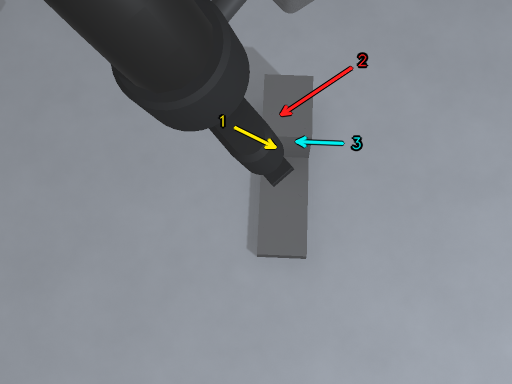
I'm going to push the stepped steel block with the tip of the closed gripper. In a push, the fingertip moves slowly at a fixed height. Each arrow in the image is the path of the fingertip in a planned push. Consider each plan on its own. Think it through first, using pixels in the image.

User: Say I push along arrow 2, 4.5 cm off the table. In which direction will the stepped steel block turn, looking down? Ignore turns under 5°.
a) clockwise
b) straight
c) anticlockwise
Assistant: Center of mass: (286, 136)
Path: (351, 68) to (281, 114)
Looking along the push, its line passes 1.3 cm right of the center of mass.
Pushing on the right turns it counterclockwise.
Answer: c

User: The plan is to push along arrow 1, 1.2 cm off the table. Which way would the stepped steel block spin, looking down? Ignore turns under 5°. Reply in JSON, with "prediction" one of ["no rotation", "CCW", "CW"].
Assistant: Center of mass: (286, 136)
Path: (235, 127) to (274, 147)
Looking along the push, its line passes 1.0 cm right of the center of mass.
Pushing on the right turns it counterclockwise.
Answer: {"prediction": "CCW"}
